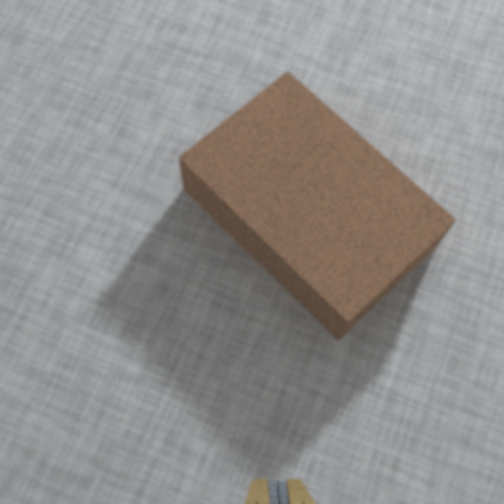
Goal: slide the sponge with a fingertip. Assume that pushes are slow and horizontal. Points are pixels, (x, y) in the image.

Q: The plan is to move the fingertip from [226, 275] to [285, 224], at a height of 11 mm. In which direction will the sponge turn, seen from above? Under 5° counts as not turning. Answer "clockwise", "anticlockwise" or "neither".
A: neither
